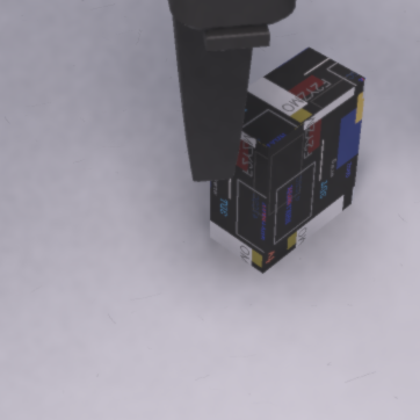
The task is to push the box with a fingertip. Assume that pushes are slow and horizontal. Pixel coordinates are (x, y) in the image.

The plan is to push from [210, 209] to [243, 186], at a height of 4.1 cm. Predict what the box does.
It slides along with almost no turn.
